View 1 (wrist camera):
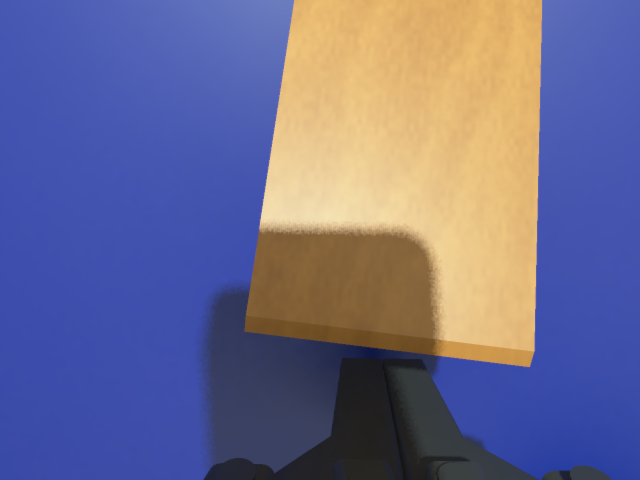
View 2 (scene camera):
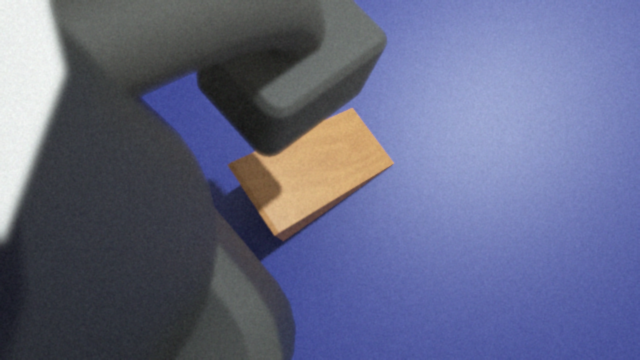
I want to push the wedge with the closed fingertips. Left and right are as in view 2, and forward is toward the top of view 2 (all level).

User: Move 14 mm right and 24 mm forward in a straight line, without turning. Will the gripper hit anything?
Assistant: Yes.
